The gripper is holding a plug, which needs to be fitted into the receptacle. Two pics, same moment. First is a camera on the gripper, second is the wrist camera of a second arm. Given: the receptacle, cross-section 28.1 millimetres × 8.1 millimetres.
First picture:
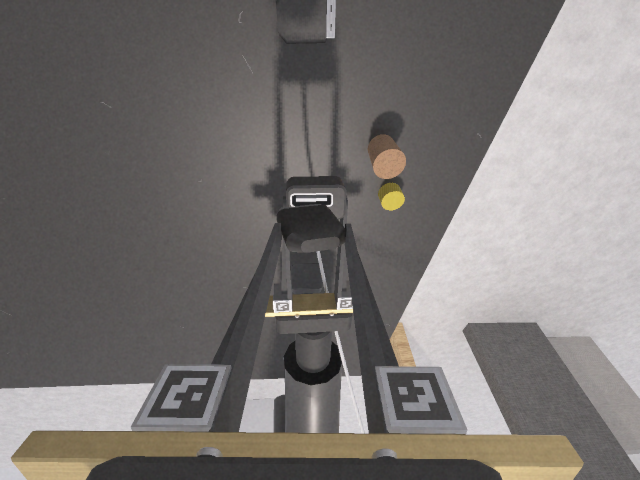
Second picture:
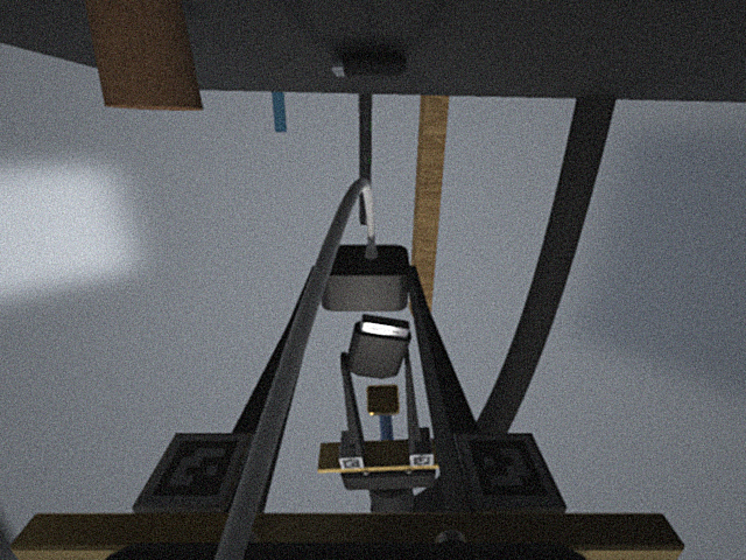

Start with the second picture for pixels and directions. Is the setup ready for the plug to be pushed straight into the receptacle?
No. Tilt the plug's tail end 11.7° right, pivoting on its leading end. Move the plug 8.1 mm left and 1.3 mm towards the camera. Then guide it straight in.

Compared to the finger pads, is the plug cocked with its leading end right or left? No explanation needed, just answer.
right

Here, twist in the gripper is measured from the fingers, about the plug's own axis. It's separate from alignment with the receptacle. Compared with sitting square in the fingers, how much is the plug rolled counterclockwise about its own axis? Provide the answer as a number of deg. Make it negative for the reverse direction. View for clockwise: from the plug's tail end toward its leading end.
-0.2

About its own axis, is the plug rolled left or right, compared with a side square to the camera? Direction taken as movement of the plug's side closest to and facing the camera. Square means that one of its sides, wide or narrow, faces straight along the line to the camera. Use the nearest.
right
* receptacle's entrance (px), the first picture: (311, 200)
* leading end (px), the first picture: (300, 210)
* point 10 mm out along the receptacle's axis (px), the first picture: (312, 205)
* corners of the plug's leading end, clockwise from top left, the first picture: (279, 207), (321, 203), (321, 214), (280, 218)
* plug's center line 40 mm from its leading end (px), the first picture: (317, 239)
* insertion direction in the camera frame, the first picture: [-0.08, -0.47, 0.88]
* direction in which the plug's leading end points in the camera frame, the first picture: [-0.28, -0.47, 0.84]
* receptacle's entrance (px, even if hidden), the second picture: (371, 292)
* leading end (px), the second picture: (386, 321)
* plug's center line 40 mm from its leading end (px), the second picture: (371, 367)
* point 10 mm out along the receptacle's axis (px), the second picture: (371, 307)
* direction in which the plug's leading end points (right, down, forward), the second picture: [0.20, -0.79, -0.58]
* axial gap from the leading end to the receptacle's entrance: 21.6 mm
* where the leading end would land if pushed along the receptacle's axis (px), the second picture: (387, 291)
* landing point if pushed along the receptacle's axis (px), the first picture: (300, 199)

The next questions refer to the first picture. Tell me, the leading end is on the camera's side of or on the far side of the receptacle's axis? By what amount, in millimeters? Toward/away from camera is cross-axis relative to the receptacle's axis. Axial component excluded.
camera's side, 1.8 mm

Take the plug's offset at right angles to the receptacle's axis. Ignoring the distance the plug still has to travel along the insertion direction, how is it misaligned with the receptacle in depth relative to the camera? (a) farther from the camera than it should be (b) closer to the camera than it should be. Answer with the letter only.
b
